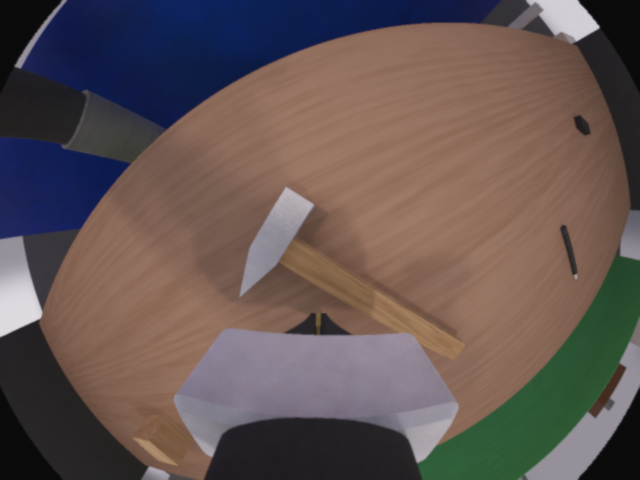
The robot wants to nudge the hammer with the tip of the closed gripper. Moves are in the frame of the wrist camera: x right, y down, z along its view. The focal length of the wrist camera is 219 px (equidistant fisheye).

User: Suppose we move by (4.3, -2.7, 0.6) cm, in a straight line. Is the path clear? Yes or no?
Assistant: No

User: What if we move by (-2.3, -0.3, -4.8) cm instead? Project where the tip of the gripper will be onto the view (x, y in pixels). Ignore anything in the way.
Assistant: (276, 345)

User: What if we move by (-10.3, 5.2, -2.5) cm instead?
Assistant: (192, 378)
